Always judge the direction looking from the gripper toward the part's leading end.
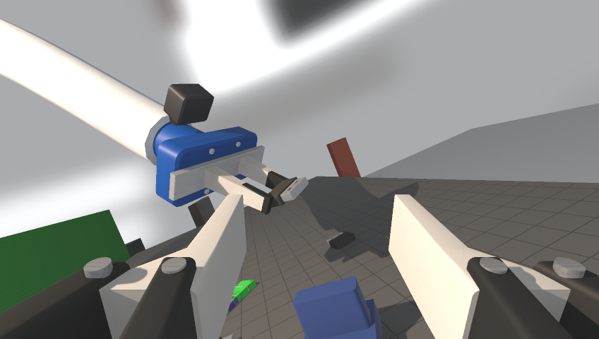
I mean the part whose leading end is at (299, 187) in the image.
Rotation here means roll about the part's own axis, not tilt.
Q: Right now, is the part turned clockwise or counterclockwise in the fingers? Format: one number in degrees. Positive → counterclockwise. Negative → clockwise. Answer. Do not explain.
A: -12

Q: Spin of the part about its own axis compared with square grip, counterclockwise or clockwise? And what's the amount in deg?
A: clockwise, 12°
